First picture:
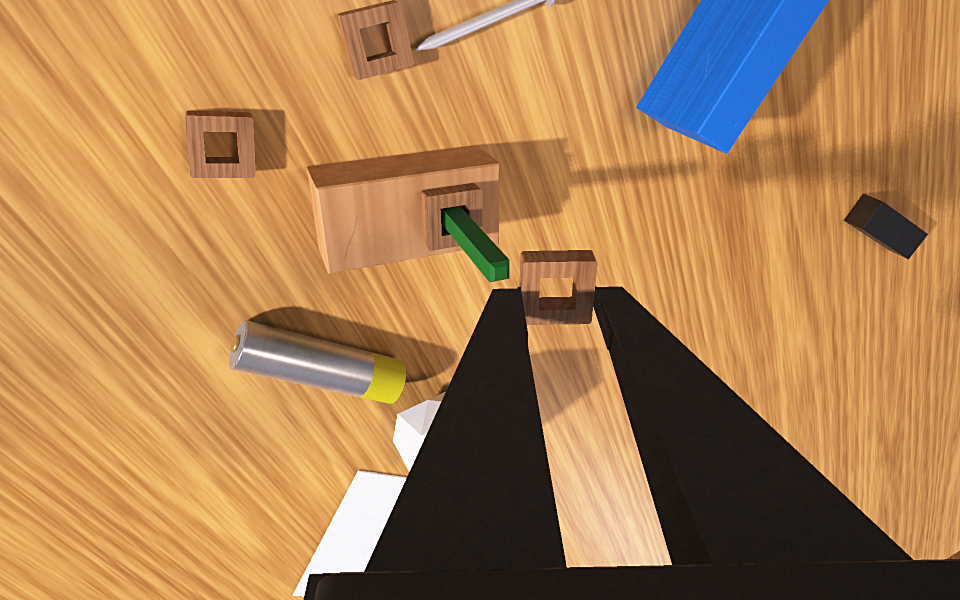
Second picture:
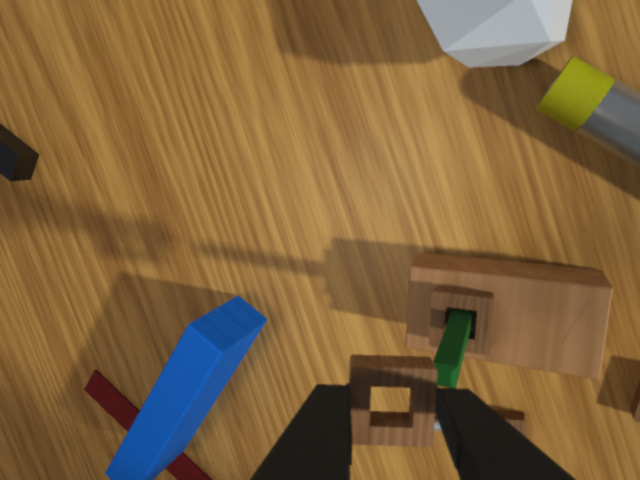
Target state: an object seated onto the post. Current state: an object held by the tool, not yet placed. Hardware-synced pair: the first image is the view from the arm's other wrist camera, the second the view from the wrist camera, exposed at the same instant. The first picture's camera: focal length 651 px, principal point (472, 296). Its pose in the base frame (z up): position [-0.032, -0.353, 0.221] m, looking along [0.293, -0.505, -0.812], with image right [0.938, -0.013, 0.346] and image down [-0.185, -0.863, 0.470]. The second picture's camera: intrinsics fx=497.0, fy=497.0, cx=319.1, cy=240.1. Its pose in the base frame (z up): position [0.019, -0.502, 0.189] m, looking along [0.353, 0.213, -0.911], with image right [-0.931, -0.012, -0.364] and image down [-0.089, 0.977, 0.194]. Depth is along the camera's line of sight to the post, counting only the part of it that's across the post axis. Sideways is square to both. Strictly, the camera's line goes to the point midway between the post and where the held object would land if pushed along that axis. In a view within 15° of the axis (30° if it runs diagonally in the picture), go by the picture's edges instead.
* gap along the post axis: 11 mm
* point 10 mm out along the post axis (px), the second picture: (437, 396)
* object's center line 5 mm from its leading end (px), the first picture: (557, 290)
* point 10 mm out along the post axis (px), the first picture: (515, 289)
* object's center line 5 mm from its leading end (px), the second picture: (391, 403)
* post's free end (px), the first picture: (501, 272)
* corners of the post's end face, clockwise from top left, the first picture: (494, 268), (507, 265), (507, 277), (494, 280)
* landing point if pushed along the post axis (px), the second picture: (399, 372)
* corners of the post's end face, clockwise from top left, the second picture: (436, 369), (451, 372), (450, 385), (435, 383)
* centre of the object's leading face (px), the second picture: (389, 392)
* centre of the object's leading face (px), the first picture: (554, 281)
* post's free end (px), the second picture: (443, 377)
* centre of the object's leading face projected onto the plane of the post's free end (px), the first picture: (537, 263)
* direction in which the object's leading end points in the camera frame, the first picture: [-0.02, -0.52, 0.86]
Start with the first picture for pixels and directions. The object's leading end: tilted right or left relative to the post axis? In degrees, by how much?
16° right
